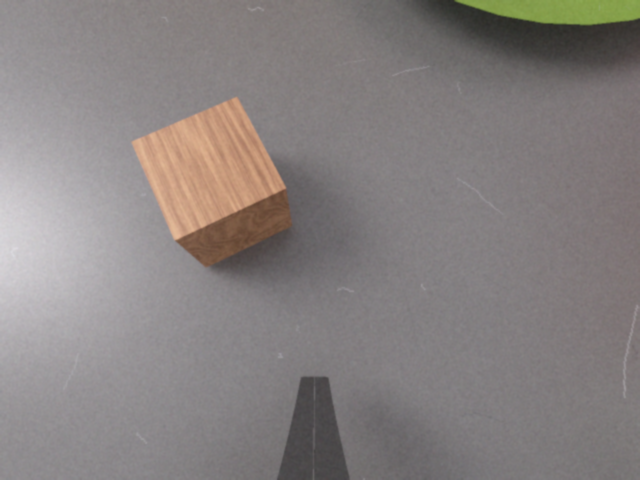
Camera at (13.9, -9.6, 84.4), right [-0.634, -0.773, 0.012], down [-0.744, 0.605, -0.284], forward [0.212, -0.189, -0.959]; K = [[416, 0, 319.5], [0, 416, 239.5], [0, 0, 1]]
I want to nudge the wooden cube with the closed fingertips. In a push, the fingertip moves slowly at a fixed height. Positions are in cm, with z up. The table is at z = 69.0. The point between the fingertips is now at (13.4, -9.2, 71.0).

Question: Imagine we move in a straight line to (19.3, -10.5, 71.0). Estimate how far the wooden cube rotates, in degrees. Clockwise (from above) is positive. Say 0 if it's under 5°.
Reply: 0
